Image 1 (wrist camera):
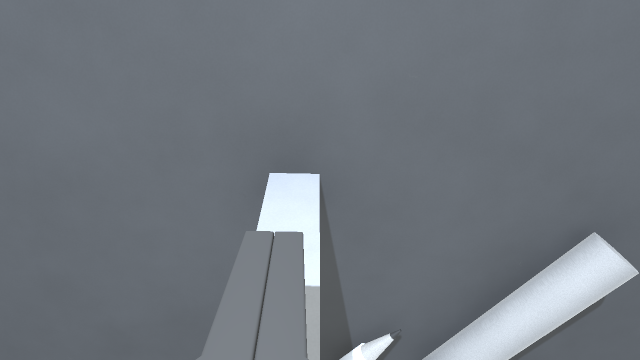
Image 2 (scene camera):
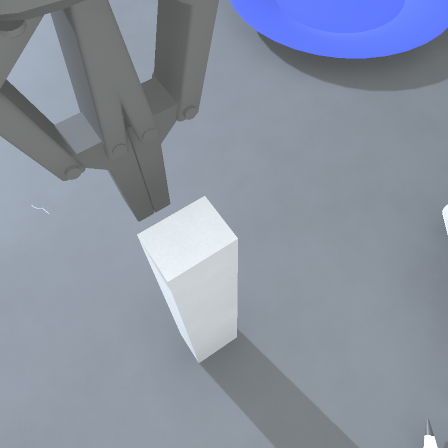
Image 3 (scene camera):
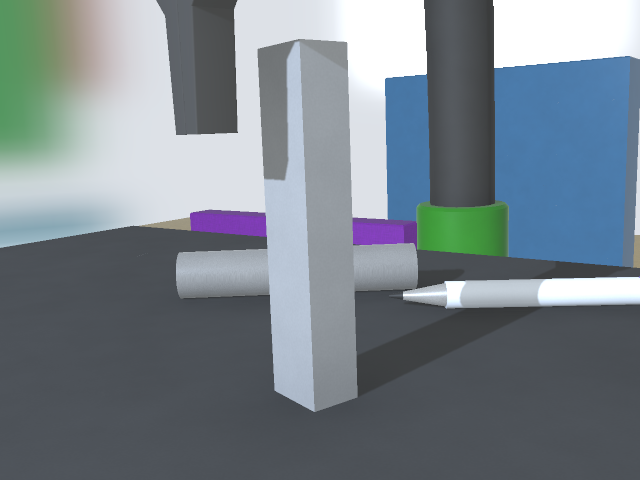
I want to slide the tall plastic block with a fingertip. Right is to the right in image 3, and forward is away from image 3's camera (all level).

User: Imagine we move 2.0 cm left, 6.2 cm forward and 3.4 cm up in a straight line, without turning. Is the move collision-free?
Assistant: Yes.
